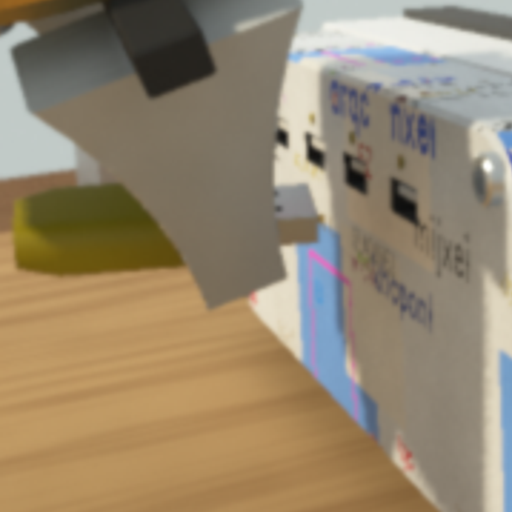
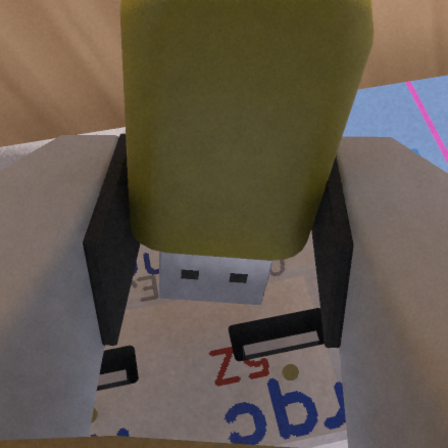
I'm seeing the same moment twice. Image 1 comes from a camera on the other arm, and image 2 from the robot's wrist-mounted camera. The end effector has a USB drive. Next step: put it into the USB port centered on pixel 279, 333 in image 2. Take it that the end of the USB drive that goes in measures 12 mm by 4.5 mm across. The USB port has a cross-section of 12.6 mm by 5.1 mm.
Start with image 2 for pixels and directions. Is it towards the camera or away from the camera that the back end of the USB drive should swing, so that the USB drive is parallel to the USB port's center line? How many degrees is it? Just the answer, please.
Towards, 2°
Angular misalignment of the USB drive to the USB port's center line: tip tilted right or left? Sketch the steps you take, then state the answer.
Tip at (211, 286)
30 mm back along its center line: (238, 90)
If it were straight, that would be at (193, 96)
The difference has a component of 44.5 px right
At about 12.51 px/mm, that's 44.5 / 12.51 = 3.6 mm
Its back end leans asin(3.6 / 30) = 7° that way, so its tip points left
Answer: Left
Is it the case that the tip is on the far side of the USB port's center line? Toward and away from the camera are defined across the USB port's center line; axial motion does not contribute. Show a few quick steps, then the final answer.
Image 2: tip at (211, 286), USB port at (279, 333)
Image 1: tip at (313, 212), USB port at (355, 173)
Let g be the gap along the axis, d the offset away from image 2's camera, and s the offset to the right in image 2
s ≈ -8.4 mm
In image 2 it looks 4.7 mm out along the axis: 0.44 g + 0.89 d + 0.1 s = 4.7
In image 1 it looks 6.5 mm out along the axis: 0.97 g + 0.1 d + 0.24 s = 6.5
Solving: g = 8.6 mm, d = 2.0 mm
Answer: Yes
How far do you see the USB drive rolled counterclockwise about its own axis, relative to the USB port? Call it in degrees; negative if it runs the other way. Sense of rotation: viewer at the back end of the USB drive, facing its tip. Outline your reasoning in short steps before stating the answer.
Across its tip, its midline runs from (160, 282) to (261, 289)
Matched to the USB port, that would run from (160, 292) to (260, 280)
So it's rolled about 13° clockwise
Answer: -13
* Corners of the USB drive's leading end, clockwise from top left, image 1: (307, 182), (318, 215), (319, 244), (308, 210)
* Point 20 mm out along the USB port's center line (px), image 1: (224, 185)
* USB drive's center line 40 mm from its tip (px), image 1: (36, 232)
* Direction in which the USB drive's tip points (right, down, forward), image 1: [1.00, -0.07, 0.06]
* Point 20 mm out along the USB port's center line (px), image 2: (287, 247)
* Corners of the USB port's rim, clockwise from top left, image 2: (227, 325), (321, 306), (333, 342), (235, 362)
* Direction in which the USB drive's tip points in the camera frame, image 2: [-0.11, 0.58, 0.81]
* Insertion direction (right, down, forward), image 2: [0.01, 0.56, 0.83]
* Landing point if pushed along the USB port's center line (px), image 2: (214, 319)
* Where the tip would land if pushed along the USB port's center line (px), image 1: (370, 207)
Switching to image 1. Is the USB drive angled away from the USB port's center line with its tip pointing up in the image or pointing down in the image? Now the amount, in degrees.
Down, 1°
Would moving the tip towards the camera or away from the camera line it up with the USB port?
Away
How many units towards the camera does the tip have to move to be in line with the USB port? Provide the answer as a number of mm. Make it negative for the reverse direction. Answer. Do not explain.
-6.9
